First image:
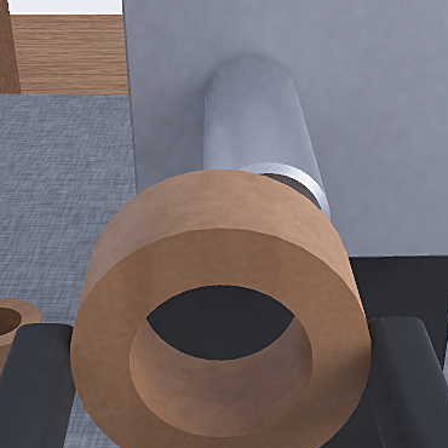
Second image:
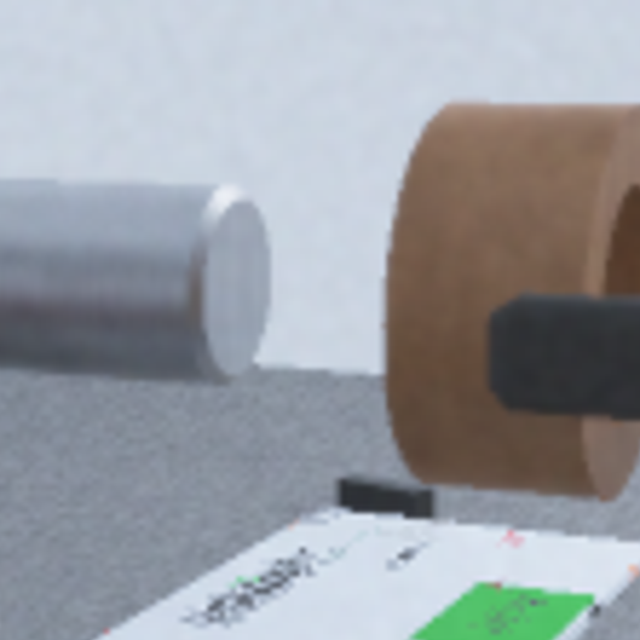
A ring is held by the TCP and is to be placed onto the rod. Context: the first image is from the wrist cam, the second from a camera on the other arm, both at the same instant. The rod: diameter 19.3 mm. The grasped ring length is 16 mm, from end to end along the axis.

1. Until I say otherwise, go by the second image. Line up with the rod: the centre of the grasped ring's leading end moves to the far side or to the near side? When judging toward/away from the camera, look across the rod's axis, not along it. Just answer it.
Far side

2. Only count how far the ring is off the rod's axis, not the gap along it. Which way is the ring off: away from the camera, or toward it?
toward
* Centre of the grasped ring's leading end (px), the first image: (220, 293)
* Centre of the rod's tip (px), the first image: (266, 227)
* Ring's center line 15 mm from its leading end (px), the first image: (221, 359)
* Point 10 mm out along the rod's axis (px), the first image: (270, 257)
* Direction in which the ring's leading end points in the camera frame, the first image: [-0.03, -0.55, 0.83]
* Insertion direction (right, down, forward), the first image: [-0.03, -0.55, 0.83]
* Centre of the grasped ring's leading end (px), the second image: (442, 295)
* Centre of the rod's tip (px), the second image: (239, 287)
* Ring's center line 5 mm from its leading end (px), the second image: (498, 298)
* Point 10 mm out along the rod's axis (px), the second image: (337, 292)
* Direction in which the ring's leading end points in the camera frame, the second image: [-0.90, -0.10, 0.43]
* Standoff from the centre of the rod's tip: 22.3 mm
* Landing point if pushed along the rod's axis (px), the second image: (209, 283)
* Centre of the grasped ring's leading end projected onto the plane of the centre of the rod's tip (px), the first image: (218, 219)

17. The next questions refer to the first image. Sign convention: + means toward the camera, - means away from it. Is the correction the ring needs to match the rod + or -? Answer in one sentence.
The correction is -.

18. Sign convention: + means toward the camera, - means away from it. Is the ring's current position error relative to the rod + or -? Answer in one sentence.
The error is +.
